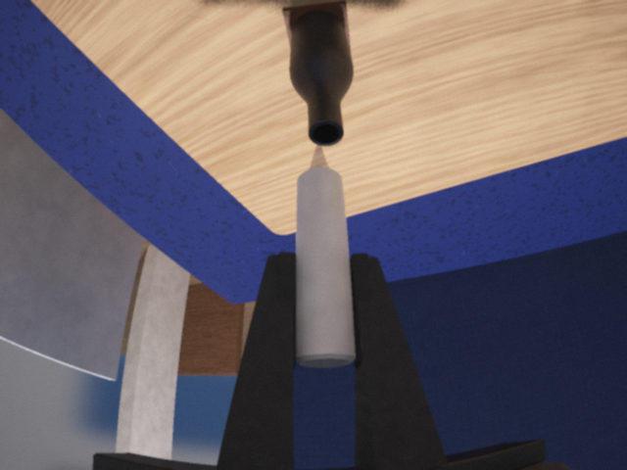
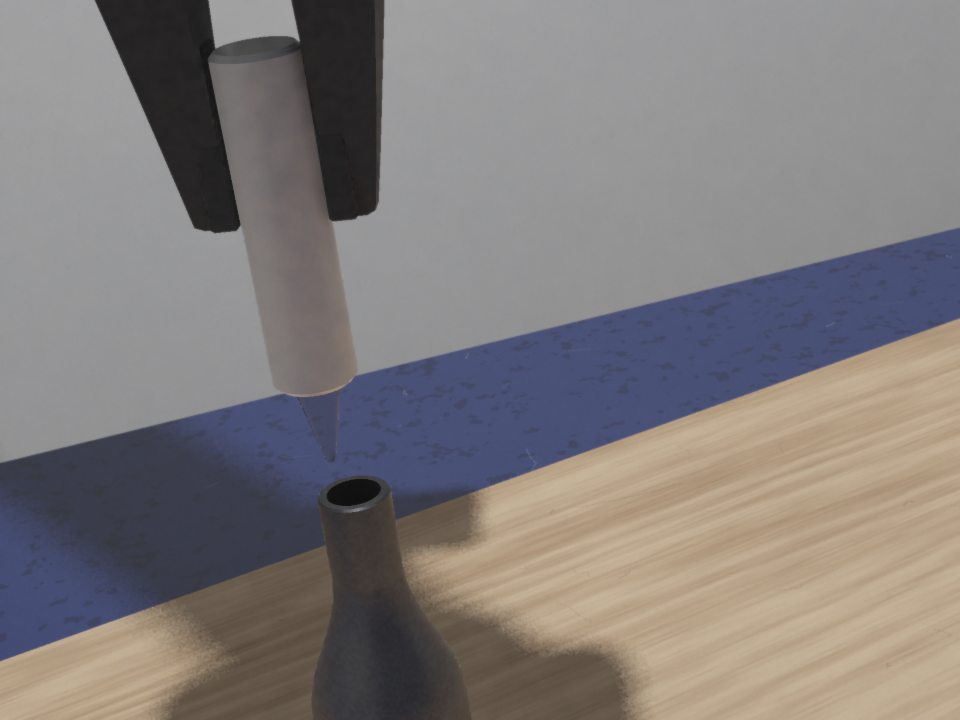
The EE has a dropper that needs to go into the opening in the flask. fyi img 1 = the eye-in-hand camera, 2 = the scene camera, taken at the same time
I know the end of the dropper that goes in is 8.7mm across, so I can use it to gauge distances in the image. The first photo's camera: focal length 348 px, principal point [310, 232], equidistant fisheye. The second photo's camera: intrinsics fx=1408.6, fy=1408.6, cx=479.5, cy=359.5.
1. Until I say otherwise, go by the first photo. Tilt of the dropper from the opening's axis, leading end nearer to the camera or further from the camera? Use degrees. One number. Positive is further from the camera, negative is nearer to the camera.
-1.2
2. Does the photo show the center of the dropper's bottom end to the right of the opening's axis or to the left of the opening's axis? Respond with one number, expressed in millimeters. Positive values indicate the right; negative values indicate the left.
-3.0
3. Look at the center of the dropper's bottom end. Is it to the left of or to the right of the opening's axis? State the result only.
Left
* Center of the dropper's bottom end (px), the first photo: [318, 146]
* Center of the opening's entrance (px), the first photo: [326, 134]
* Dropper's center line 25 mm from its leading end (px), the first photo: [320, 201]
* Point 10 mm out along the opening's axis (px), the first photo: [327, 152]
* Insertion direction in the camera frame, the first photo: [-0.01, -0.84, 0.54]
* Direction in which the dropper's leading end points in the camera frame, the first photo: [-0.01, -0.85, 0.53]
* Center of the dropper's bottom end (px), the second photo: [331, 460]
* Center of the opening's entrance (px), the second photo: [353, 492]
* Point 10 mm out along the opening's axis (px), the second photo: [345, 443]
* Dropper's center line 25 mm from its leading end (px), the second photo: [307, 334]
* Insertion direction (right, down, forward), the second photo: [0.12, 0.91, 0.40]
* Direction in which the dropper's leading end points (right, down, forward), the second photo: [0.12, 0.90, 0.41]
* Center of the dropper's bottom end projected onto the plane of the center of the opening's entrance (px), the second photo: [337, 493]
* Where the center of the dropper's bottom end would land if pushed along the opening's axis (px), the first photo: [317, 134]
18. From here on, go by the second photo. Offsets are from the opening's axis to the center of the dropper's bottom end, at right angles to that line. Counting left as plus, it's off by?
3.0 mm
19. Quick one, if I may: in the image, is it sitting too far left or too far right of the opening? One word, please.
left
